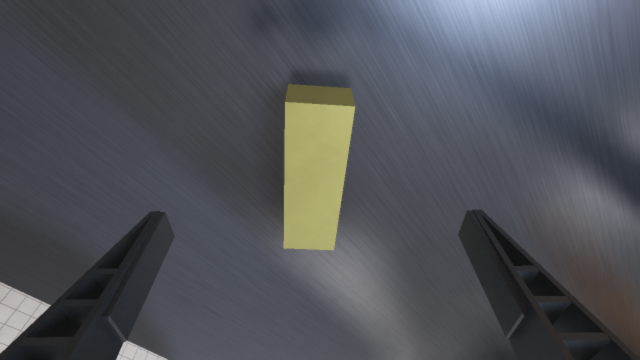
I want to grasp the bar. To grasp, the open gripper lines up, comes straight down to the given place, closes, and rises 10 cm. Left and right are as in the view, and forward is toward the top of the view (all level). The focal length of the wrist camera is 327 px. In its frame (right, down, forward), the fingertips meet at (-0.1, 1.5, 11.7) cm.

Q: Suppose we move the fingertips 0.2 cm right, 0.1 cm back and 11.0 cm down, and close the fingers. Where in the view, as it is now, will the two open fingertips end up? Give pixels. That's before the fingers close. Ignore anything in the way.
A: (237, 99) and (403, 99)

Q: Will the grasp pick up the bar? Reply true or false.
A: true

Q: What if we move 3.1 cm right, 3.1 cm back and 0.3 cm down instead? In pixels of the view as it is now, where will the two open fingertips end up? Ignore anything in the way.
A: (267, 269) and (513, 268)

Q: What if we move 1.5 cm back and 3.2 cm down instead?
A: (204, 197) and (428, 196)

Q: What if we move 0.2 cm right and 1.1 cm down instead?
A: (185, 203) and (455, 202)

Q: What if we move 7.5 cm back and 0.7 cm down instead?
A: (216, 317) and (418, 316)

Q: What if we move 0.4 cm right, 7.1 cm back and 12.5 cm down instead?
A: (256, 174) and (387, 174)

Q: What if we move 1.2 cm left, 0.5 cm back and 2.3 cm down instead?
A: (165, 193) and (411, 192)

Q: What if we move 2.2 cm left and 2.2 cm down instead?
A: (137, 185) and (390, 184)
